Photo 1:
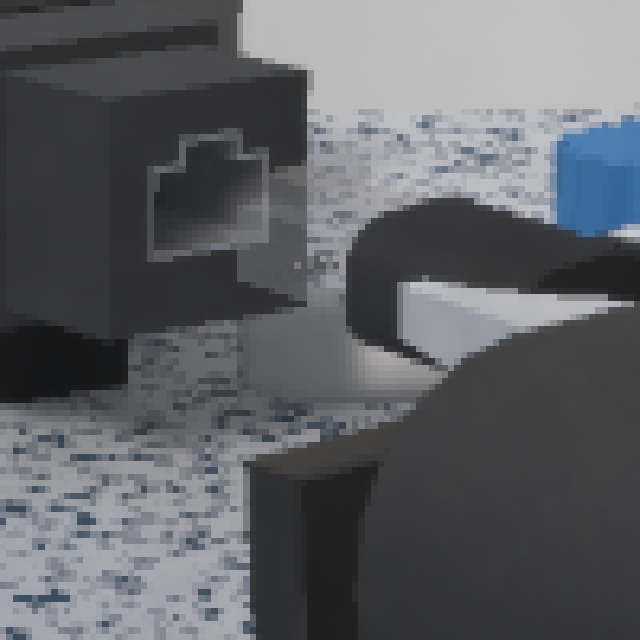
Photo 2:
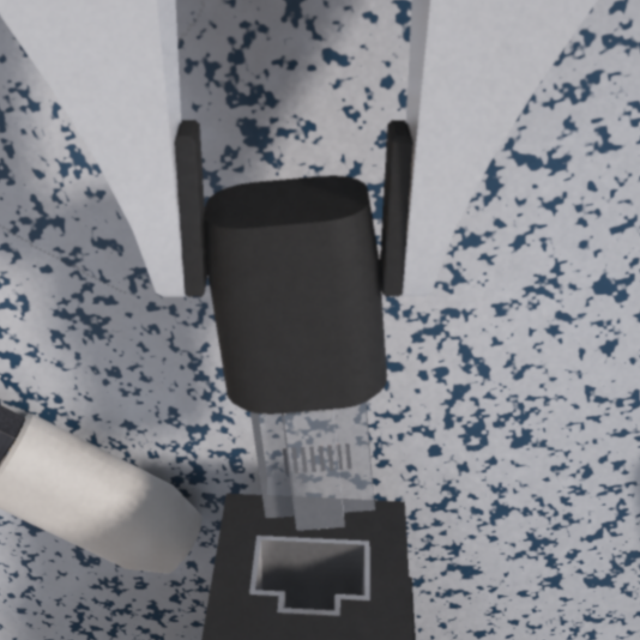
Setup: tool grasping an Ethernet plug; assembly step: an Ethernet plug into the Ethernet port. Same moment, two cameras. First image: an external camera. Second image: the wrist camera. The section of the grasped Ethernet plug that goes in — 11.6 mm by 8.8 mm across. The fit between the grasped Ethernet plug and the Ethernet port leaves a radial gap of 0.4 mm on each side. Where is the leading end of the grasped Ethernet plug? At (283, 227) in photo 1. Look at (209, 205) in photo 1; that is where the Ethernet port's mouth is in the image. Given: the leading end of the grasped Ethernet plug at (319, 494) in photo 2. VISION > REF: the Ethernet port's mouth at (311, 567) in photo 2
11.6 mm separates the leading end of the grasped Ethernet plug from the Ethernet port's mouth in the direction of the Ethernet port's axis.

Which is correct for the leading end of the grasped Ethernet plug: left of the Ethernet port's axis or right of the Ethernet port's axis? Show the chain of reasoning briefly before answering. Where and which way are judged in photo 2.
Tip at (319, 494), Ethernet port at (311, 567)
Gap along the axis ≈ 11.6 mm
Pushed straight in, it lands at (318, 567)
Its miss has a component of 7.0 px right
Scale that way ≈ 8.67 px/mm
Offset = 7.0 / 8.67 = 0.8 mm
=> right

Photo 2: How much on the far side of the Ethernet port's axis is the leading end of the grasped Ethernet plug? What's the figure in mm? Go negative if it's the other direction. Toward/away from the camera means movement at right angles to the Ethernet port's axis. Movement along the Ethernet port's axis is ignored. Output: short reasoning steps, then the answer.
Photo 2: tip at (319, 494), Ethernet port at (311, 567)
Photo 1: tip at (283, 227), Ethernet port at (209, 205)
Let g be the gap along the axis, d the offset away from photo 2's camera, and s the offset to the right in photo 2
s ≈ 0.8 mm
In photo 2 it looks 7.5 mm out along the axis: 0.65 g + 0.76 d = 7.5
In photo 1 it looks 0.2 mm across the axis (down is positive): 0.93 d + 0.36 s = 0.2
Solving: g = 11.6 mm, d = -0.1 mm
=> -0.1

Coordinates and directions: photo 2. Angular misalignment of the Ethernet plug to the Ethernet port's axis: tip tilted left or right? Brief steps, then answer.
Tip at (319, 494)
30 mm back along its center line: (291, 248)
If it were straight, that would be at (324, 259)
The difference has a component of 32.8 px left
At about 10.65 px/mm, that's 32.8 / 10.65 = 3.1 mm
Its back end leans asin(3.1 / 30) = 6° that way, so its tip points right
=> right

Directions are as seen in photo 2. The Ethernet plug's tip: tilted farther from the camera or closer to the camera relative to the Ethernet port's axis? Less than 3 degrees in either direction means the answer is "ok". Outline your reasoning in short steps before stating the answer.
Tip at (319, 494)
30 mm back along its center line: (291, 248)
If it were straight, that would be at (324, 259)
The difference has a component of 12.7 px farther from the camera
At about 5.45 px/mm, that's 12.7 / 5.45 = 2.3 mm
Its back end leans asin(2.3 / 30) = 4° that way, so its tip points closer to the camera
=> closer

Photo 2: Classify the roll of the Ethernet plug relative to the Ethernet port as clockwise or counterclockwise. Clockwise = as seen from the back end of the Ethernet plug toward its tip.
counterclockwise

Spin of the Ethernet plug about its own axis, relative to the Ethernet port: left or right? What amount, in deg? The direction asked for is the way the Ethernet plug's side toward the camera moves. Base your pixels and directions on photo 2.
right, 4 degrees
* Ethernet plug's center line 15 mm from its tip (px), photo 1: (407, 268)
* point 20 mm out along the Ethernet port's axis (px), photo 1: (352, 243)
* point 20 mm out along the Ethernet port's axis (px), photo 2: (313, 435)
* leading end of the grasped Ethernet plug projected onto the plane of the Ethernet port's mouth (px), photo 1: (202, 205)
